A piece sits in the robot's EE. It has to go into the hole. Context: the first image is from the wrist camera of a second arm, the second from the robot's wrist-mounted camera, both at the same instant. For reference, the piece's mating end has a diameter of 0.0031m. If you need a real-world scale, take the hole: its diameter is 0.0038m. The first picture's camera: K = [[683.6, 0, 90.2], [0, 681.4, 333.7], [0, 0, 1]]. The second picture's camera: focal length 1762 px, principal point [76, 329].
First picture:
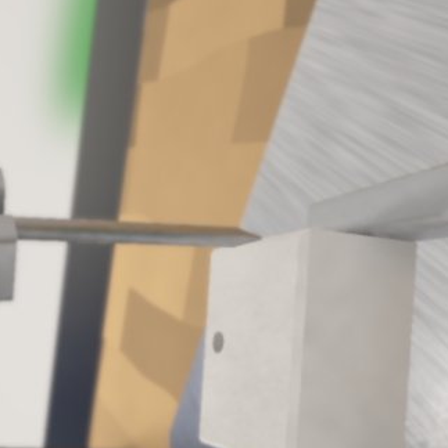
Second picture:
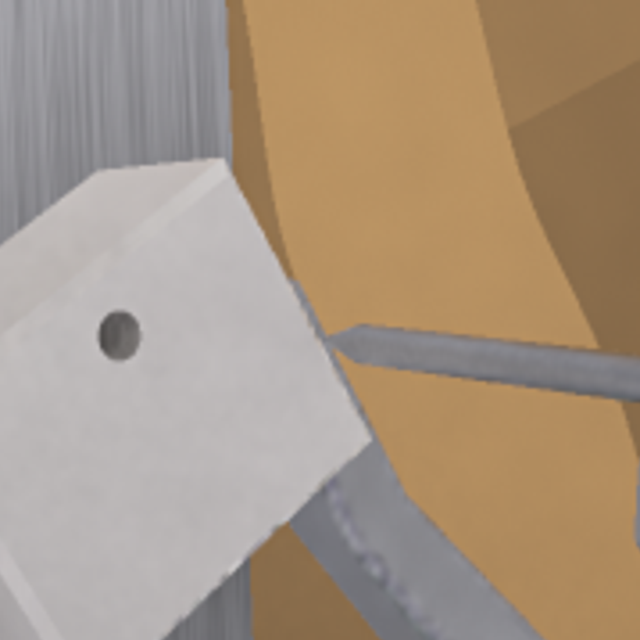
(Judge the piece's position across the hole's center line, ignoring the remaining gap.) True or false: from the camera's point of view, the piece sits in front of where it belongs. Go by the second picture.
False
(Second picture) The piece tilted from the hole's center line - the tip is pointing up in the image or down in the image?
up
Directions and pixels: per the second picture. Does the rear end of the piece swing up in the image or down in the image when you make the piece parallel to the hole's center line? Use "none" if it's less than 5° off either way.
none
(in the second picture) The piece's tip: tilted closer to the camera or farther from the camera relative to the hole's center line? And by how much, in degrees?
3.1° farther
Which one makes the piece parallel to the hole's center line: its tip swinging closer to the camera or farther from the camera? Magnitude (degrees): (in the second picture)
3.1° closer
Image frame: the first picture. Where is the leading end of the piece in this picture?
[261, 238]
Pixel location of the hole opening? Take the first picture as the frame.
[218, 342]
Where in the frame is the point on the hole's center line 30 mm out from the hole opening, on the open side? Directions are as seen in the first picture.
[42, 330]
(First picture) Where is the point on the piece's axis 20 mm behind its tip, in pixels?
[138, 233]
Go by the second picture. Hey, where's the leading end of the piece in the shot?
[326, 339]
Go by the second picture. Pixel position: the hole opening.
[119, 336]
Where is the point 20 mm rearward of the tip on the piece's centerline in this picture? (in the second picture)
[496, 360]
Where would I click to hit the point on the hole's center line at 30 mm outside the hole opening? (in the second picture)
[392, 347]
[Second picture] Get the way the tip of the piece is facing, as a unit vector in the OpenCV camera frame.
[-0.48, -0.07, 0.88]
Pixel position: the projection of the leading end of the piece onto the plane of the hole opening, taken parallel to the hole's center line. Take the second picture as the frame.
[324, 339]
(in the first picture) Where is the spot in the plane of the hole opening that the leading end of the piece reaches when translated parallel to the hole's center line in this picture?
[262, 238]
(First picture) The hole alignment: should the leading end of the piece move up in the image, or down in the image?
down
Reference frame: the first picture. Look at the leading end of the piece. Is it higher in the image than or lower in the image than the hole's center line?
higher
